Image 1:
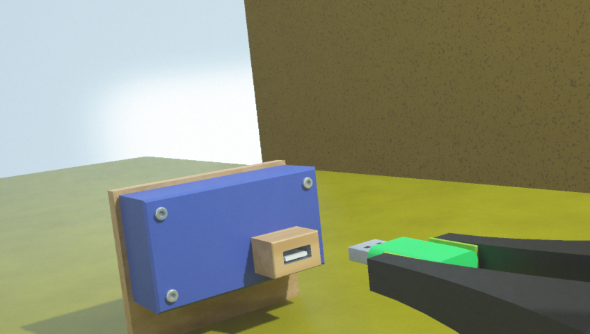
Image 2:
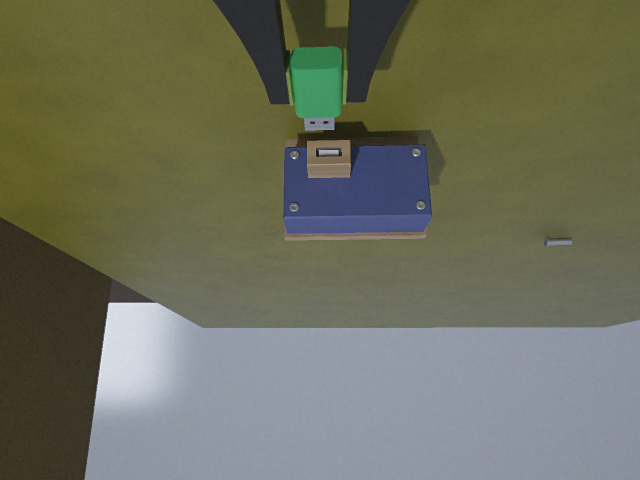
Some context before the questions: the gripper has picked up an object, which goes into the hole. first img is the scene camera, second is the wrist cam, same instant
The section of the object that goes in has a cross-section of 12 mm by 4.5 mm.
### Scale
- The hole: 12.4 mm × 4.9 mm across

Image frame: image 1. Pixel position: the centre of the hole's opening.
(297, 254)
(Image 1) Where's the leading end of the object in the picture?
(362, 249)
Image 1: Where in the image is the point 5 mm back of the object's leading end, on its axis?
(372, 251)
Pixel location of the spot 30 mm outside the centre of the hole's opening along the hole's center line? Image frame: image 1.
(350, 268)
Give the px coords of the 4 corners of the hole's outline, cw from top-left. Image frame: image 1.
(282, 251), (310, 244), (311, 257), (284, 265)
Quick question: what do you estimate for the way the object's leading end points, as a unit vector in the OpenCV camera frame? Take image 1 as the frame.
[-0.58, -0.05, 0.81]
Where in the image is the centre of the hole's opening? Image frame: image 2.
(328, 152)
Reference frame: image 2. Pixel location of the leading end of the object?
(319, 125)
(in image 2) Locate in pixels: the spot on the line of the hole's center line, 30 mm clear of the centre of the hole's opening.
(328, 116)
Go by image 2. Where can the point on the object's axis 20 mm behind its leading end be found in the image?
(318, 95)
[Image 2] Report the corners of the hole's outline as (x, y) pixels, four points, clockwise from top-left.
(315, 147), (341, 147), (341, 156), (315, 156)
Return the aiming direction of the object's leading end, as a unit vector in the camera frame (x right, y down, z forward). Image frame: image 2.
[0.05, 0.32, 0.95]
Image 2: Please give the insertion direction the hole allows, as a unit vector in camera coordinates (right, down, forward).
[0.04, 0.31, 0.95]
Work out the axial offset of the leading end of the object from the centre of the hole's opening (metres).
0.033
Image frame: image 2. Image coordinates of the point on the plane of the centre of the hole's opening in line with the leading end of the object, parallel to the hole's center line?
(321, 163)
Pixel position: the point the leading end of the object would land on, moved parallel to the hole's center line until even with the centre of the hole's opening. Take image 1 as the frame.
(303, 236)
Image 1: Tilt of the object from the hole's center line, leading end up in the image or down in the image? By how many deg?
0°
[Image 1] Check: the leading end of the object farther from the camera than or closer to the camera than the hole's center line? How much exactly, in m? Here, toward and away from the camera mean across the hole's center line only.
0.001 m farther
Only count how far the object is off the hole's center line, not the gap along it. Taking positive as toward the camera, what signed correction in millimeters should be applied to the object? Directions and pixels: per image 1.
+1 mm
